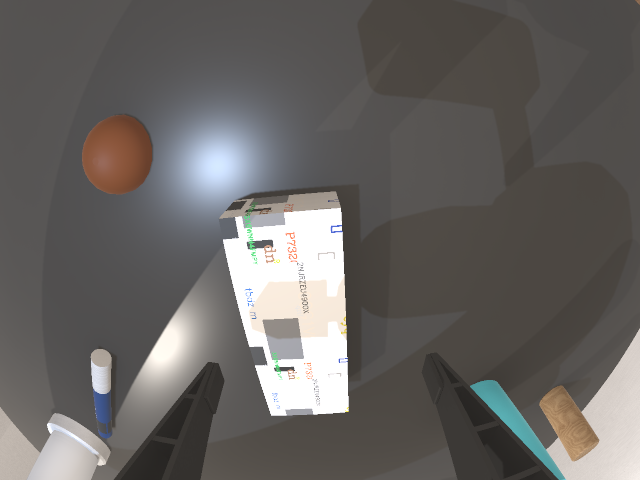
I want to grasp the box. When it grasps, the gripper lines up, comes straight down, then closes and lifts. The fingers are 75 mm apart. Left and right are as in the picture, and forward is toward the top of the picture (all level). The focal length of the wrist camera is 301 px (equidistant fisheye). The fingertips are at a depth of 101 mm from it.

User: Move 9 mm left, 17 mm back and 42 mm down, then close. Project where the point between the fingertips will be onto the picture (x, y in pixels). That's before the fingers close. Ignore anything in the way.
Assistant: (302, 333)

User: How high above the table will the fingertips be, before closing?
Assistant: 13 mm

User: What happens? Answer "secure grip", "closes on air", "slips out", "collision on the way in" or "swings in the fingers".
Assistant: secure grip

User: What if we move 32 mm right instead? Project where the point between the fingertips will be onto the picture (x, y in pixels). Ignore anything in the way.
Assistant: (408, 367)

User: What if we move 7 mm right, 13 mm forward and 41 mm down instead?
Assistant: (336, 283)

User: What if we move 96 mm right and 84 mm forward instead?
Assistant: (598, 152)
